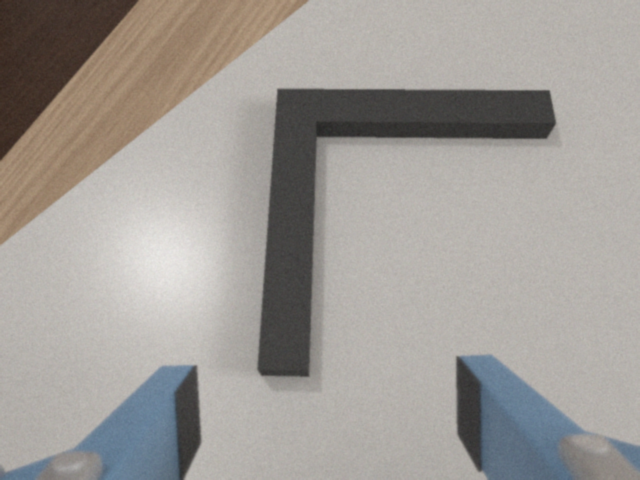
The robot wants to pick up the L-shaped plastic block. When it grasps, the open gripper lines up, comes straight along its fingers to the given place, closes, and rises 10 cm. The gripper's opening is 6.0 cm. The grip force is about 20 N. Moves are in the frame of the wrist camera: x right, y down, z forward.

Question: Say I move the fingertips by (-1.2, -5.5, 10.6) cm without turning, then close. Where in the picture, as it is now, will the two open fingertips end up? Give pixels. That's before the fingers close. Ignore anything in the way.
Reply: (226, 202) and (366, 197)

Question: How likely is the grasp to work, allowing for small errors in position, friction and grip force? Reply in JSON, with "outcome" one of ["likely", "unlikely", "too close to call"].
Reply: {"outcome": "likely"}

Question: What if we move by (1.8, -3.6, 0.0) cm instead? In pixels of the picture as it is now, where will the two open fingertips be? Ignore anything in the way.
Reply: (275, 252) and (532, 243)

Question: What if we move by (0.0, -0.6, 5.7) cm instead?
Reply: (236, 336) and (414, 330)

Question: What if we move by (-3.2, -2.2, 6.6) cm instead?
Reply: (149, 286) and (318, 280)

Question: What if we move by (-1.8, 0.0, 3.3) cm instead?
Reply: (163, 370) and (367, 363)
